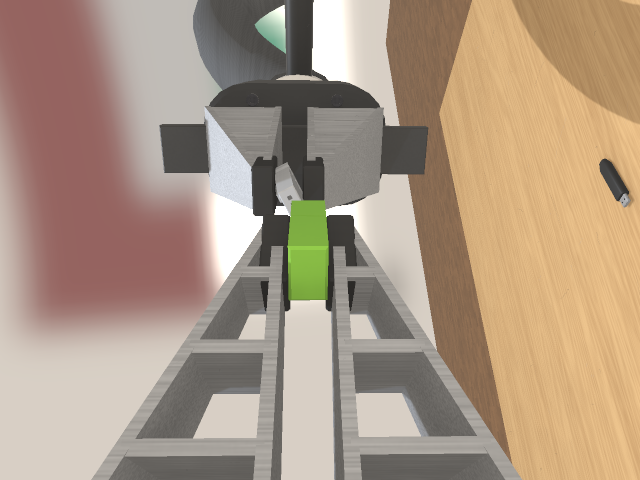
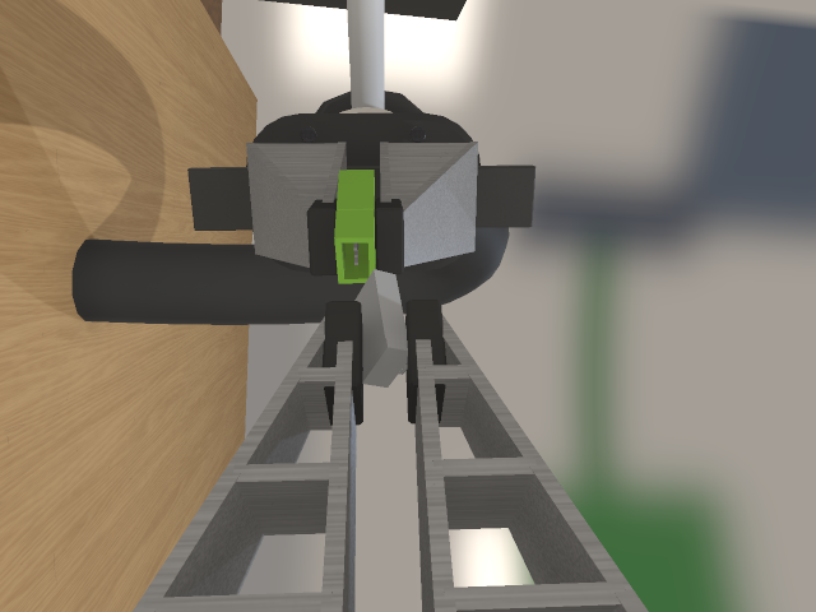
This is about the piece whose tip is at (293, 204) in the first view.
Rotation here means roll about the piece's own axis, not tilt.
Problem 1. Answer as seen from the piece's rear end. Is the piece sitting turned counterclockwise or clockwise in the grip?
Clockwise
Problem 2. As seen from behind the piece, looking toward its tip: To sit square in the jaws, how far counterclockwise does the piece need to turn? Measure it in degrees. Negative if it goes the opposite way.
26
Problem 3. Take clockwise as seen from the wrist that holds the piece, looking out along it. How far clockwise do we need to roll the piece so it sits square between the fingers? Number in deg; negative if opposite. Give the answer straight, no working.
-26
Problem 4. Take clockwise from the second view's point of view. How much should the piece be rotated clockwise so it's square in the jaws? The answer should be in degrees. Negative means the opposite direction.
-26
